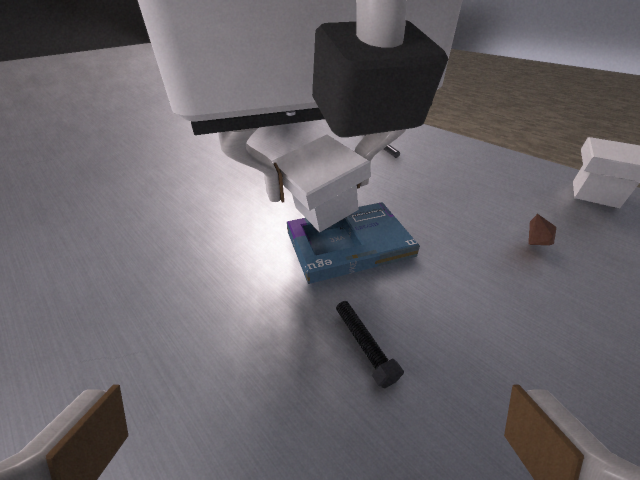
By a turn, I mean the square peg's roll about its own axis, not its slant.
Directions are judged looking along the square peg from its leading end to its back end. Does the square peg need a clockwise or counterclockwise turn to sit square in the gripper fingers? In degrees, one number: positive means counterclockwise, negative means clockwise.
14.9
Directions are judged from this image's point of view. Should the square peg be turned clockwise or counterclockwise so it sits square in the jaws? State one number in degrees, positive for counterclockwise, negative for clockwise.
-14.9
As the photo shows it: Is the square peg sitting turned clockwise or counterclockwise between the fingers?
Counterclockwise
